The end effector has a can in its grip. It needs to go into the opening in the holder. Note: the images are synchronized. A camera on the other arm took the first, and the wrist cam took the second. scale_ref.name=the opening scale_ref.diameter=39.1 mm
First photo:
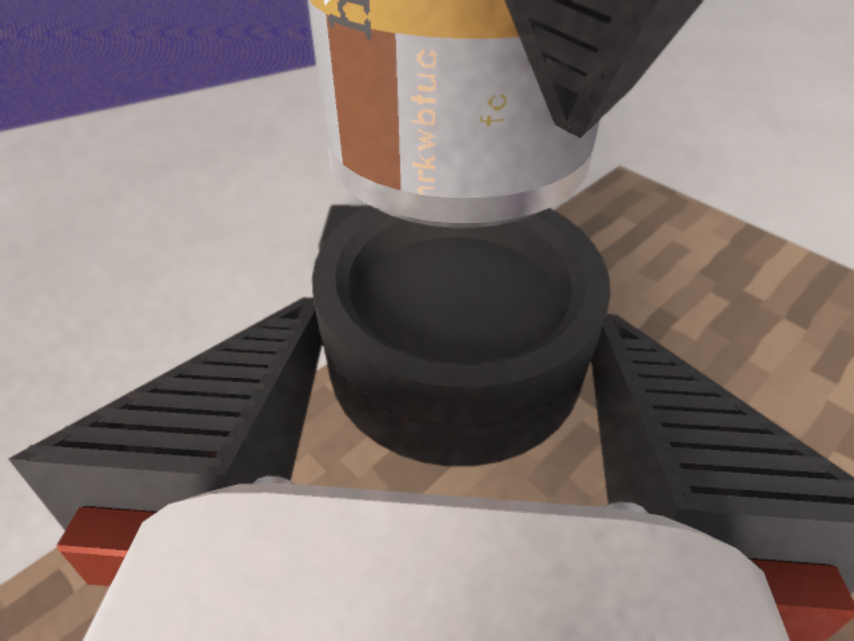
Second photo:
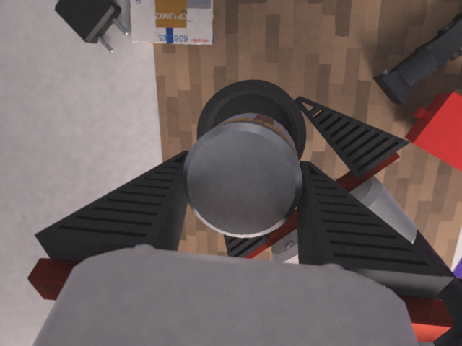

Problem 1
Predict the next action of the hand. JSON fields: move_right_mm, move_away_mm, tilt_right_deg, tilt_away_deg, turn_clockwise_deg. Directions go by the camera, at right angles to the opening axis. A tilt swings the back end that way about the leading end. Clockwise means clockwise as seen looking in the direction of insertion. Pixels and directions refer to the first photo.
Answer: {"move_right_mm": 1.2, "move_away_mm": 3.6, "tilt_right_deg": 0, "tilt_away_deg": -3, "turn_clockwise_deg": 0}
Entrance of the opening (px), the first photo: x=460, y=268
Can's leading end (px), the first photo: x=457, y=163
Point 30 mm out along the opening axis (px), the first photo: x=469, y=100
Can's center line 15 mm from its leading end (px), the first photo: x=462, y=50
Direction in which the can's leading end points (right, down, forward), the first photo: [0.00, 0.72, 0.69]
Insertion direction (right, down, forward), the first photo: [0.00, 0.69, 0.73]
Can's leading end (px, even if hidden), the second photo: x=250, y=157
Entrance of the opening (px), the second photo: x=250, y=137
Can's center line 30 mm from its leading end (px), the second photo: x=242, y=179
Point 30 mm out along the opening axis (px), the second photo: x=245, y=153
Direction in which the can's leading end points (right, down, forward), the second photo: [0.15, -0.27, 0.95]
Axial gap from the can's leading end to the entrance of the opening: 0.0226 m
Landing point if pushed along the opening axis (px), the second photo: x=253, y=144
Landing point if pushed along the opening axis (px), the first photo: x=452, y=282
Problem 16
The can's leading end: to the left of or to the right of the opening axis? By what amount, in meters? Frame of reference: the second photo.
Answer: Right, 0.0016 m
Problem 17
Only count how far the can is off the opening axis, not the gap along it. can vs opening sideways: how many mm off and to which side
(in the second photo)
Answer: 1.6 mm, right
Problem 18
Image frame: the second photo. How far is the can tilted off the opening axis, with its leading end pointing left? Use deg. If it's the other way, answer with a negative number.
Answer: -1.9
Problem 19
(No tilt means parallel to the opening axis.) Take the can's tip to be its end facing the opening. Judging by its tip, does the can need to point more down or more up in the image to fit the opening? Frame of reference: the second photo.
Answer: up
